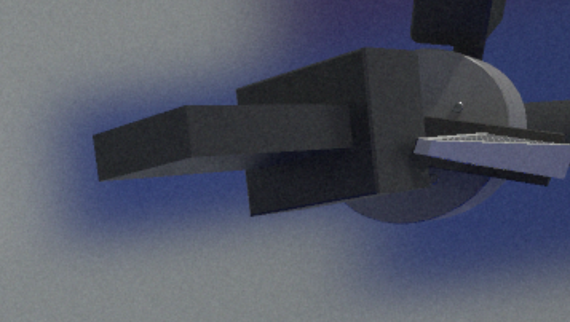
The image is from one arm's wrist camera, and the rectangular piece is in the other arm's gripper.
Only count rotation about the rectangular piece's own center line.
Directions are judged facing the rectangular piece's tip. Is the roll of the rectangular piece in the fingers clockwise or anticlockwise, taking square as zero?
anticlockwise

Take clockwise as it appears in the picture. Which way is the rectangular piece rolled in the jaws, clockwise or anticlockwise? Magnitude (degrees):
anticlockwise, 22 deg

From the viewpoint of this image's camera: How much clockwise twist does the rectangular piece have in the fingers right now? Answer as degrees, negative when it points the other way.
-22

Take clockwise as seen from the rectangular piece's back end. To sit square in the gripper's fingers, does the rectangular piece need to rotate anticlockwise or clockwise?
anticlockwise
